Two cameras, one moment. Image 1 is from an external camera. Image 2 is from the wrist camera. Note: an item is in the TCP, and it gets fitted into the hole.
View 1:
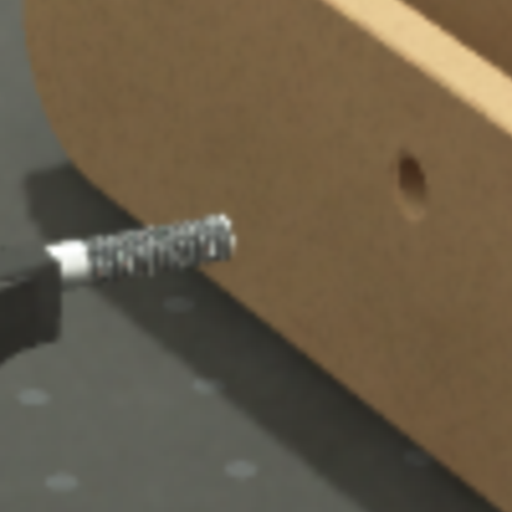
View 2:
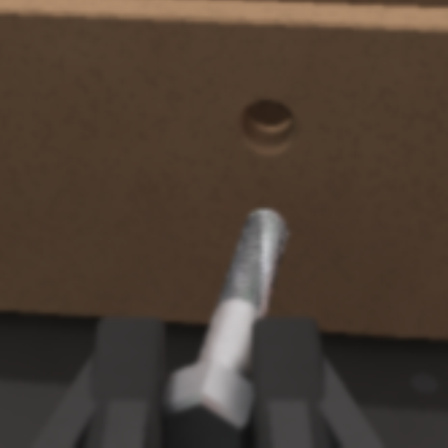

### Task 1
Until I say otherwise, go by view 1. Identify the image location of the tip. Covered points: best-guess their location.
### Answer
(224, 237)
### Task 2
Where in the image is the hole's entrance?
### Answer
(408, 185)
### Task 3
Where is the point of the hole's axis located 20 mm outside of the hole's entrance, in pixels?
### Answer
(206, 235)
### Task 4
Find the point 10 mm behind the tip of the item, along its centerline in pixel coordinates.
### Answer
(116, 257)
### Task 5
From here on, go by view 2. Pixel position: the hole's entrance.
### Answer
(267, 127)
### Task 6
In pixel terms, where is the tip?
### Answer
(266, 228)
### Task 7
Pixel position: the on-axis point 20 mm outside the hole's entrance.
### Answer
(255, 235)
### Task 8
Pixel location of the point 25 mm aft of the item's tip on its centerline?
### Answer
(206, 425)
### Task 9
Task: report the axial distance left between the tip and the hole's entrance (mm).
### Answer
18.8 mm
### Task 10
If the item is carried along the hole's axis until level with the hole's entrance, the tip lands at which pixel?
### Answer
(276, 128)
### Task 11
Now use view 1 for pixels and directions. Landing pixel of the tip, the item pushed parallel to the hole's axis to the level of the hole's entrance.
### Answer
(413, 190)
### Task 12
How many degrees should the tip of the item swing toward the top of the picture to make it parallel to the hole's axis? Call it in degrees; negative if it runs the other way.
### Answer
3
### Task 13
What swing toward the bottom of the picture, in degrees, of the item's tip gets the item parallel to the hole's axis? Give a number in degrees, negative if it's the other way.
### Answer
-3
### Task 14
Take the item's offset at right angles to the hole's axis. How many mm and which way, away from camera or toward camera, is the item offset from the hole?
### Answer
0.8 mm toward the camera.
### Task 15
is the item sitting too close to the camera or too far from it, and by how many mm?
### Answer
too close to the camera, 0.8 mm
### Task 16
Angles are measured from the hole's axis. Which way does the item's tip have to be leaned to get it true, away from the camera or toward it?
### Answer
Away
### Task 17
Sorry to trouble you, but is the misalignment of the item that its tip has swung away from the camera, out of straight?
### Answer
No
